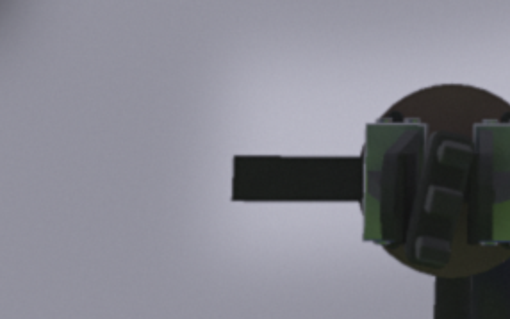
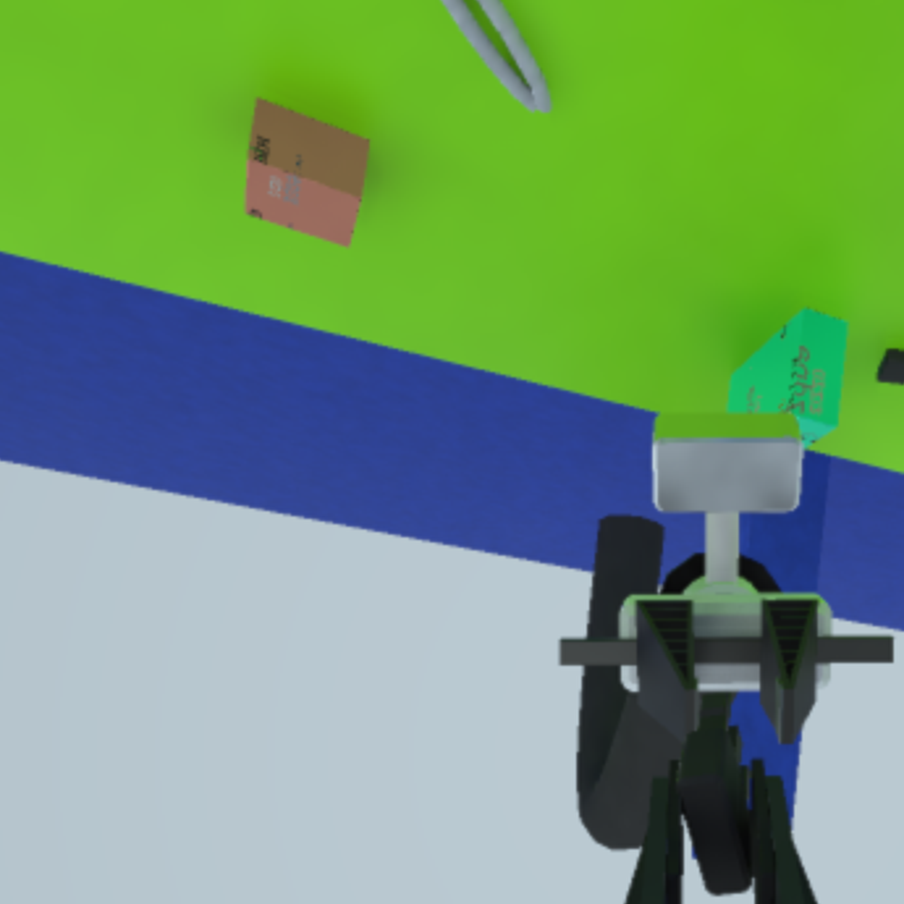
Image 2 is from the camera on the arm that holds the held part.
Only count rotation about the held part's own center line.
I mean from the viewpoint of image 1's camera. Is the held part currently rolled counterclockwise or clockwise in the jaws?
Clockwise

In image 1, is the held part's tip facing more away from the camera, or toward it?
Toward
